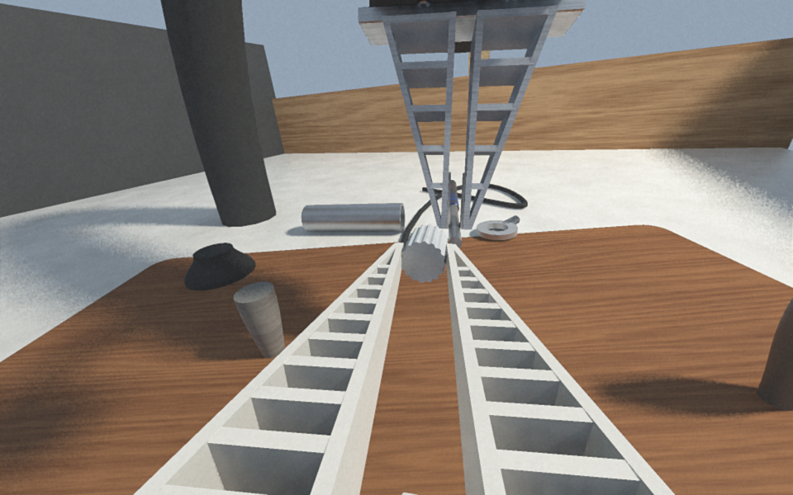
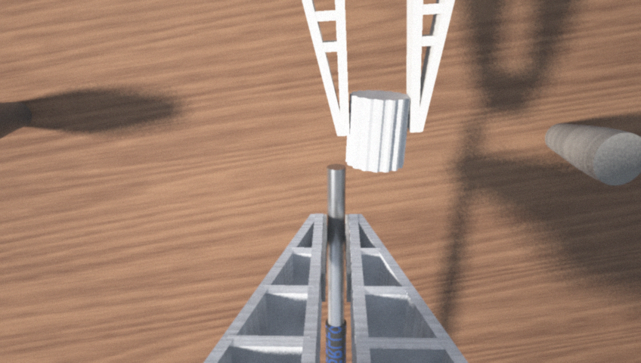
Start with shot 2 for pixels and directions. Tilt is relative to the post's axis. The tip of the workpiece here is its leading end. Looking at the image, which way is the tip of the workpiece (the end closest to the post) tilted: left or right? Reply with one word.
left

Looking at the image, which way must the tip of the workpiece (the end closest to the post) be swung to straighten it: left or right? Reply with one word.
right

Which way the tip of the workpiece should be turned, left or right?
It should be turned to the right.

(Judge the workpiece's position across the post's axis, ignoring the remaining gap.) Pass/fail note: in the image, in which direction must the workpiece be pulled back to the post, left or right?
Left

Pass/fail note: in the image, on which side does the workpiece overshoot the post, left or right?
Right

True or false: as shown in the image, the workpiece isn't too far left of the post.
True
